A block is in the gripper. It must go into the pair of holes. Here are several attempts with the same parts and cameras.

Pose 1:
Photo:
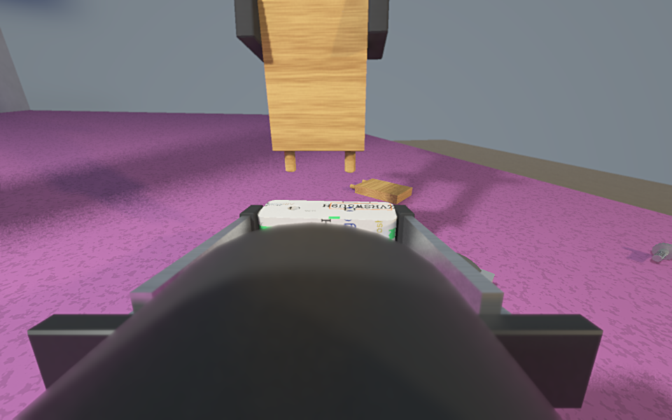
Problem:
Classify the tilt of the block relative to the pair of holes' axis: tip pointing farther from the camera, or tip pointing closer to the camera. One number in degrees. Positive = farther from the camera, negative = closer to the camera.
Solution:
0.0
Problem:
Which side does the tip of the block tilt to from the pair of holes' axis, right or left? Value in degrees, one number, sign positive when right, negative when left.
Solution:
0.0
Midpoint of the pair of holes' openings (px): [321, 208]
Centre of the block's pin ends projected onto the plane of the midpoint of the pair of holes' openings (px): [321, 208]

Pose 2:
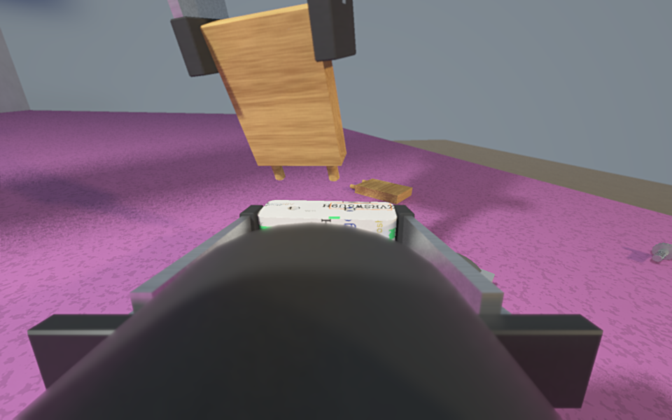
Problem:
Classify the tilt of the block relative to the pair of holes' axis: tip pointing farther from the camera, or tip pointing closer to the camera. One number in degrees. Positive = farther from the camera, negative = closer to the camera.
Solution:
18.4
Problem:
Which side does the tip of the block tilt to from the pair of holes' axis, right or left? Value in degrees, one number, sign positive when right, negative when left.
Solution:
10.4
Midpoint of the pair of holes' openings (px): [321, 208]
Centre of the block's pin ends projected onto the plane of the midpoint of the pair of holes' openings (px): [308, 207]

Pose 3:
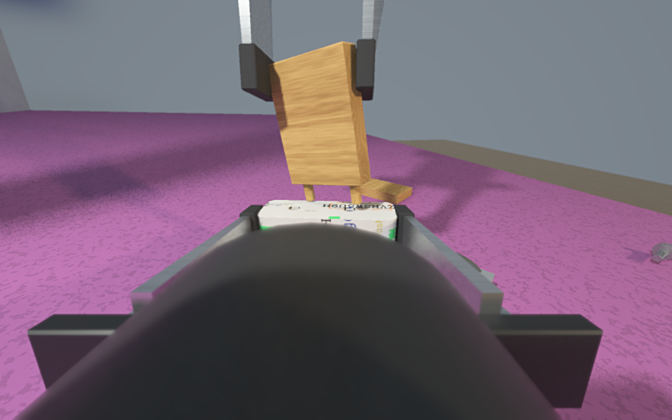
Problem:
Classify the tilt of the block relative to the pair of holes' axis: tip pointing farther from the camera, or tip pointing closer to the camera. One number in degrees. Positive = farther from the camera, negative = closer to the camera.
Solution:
-1.3
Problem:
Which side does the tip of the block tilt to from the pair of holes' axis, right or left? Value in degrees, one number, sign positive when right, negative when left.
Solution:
8.3
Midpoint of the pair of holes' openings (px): [321, 208]
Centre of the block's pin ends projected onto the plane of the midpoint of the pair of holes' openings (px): [332, 205]

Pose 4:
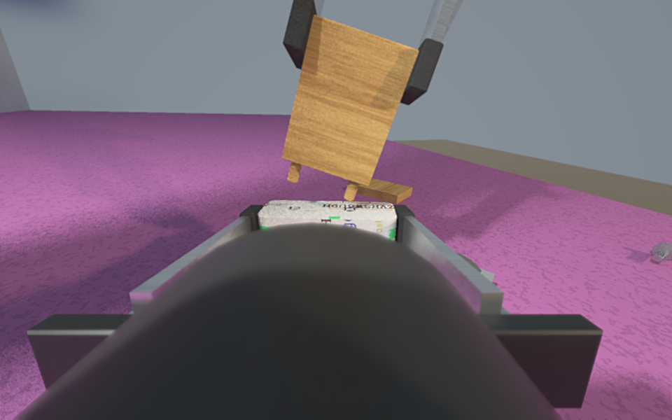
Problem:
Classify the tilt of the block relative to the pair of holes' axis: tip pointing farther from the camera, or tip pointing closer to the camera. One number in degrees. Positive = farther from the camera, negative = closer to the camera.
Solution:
2.5
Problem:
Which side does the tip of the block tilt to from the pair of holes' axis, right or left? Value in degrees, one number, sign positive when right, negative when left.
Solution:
-17.6
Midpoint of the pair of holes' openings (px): [321, 208]
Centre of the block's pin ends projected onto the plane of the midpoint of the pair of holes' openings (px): [321, 209]

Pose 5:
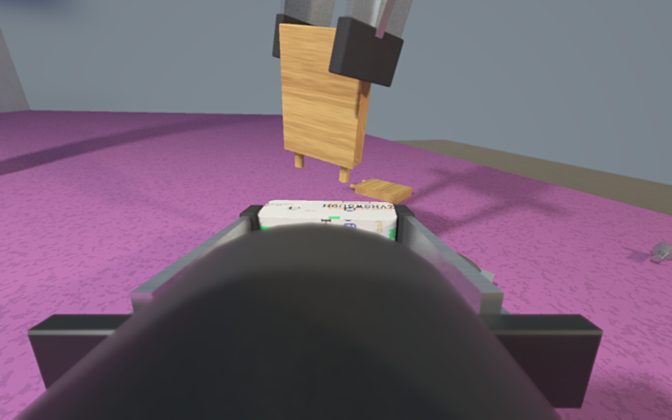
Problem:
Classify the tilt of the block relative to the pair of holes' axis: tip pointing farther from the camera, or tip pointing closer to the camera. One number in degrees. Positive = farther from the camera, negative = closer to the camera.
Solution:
12.0
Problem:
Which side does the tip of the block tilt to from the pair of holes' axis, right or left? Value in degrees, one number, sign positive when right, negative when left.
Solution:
-3.9
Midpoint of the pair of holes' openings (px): [321, 208]
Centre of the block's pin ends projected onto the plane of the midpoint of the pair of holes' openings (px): [321, 196]

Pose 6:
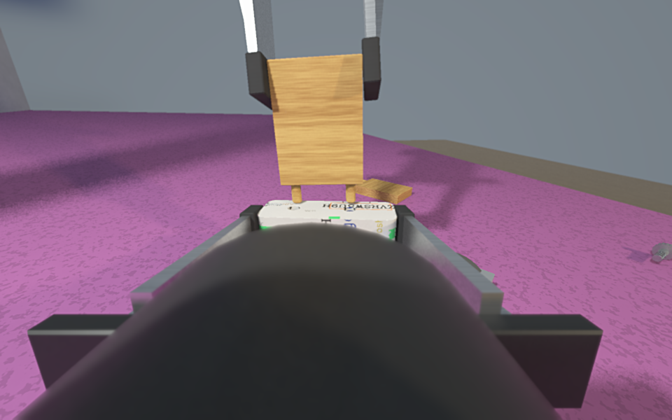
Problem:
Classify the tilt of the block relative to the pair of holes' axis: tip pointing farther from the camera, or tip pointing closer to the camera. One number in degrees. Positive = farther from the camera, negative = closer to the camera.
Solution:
-2.9
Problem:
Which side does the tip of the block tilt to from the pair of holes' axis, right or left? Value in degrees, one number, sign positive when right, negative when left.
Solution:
1.4
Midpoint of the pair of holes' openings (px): [321, 208]
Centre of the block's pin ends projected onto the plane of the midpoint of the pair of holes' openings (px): [323, 203]

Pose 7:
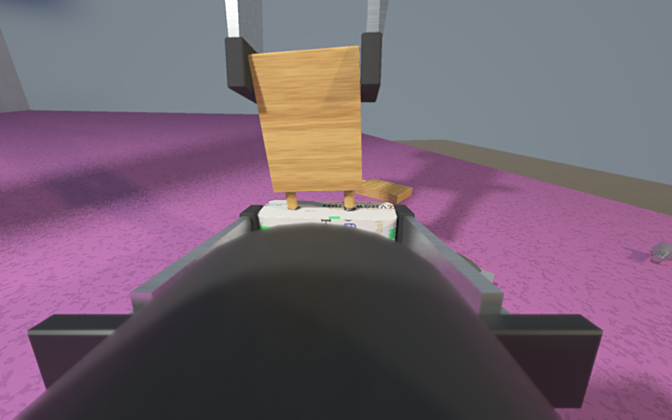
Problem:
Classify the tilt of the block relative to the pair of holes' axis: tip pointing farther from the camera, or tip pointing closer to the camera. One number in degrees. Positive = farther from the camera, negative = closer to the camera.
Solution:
5.1
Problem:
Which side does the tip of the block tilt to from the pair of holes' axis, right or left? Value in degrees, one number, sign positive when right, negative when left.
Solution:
3.3
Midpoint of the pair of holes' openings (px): [321, 208]
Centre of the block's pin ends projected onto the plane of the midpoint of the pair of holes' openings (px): [320, 210]

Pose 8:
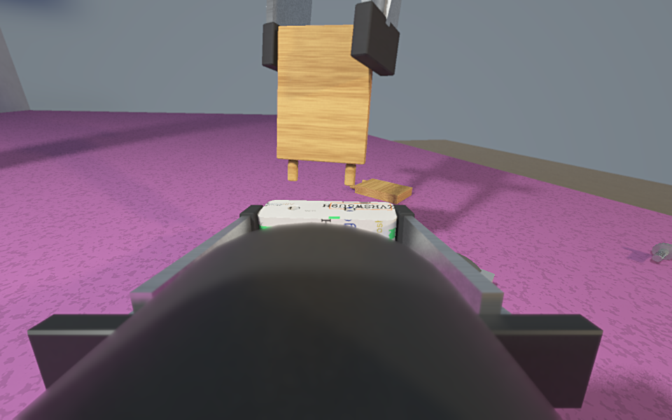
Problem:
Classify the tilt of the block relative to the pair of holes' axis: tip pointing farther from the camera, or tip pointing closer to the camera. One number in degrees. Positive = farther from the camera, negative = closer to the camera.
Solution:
-10.0
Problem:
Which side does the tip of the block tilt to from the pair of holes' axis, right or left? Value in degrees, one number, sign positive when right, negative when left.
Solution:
-4.7
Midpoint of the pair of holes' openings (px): [321, 208]
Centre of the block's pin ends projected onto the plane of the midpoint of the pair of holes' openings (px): [321, 208]
